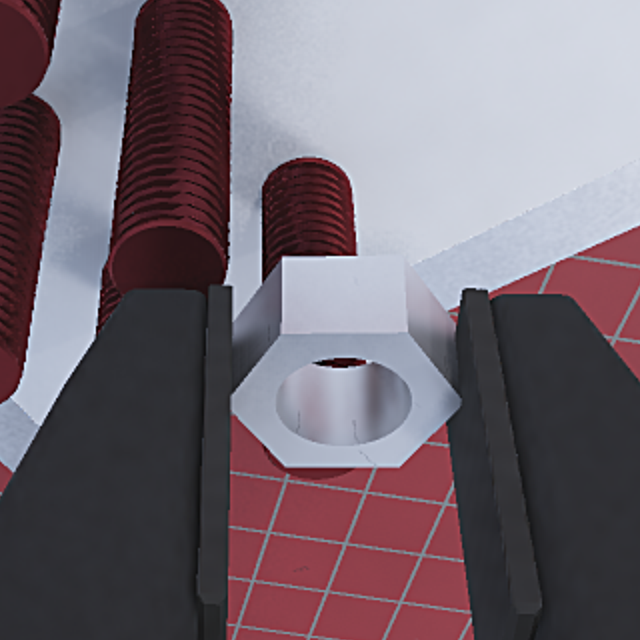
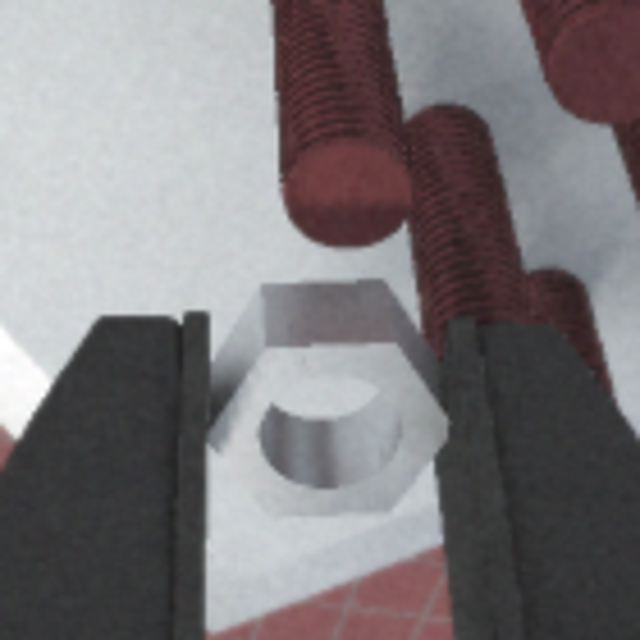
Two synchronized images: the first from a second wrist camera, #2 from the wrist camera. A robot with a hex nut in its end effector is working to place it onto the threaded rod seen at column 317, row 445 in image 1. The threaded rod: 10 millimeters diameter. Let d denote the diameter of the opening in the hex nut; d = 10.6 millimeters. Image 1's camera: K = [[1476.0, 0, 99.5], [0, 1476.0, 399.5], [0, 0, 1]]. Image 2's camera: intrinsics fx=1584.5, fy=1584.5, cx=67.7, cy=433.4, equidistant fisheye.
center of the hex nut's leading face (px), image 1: (341, 324)
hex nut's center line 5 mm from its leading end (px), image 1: (342, 370)
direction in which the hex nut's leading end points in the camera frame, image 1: [0.09, -0.76, 0.65]
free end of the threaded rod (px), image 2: (349, 199)
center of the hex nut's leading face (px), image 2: (322, 365)
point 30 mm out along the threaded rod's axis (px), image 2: (378, 503)
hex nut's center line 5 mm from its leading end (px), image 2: (327, 405)
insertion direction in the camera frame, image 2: [0.08, -0.70, 0.71]
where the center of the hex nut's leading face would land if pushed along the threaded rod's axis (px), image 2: (322, 357)
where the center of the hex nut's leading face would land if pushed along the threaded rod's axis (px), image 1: (340, 316)
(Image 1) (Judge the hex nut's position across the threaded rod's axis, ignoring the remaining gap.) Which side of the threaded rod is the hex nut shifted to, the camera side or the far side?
The camera side, 15.0 mm.
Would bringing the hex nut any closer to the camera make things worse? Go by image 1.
Yes
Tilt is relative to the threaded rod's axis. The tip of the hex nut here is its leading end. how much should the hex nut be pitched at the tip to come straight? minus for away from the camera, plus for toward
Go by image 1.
-5°
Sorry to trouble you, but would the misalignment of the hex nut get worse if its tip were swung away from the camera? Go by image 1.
No
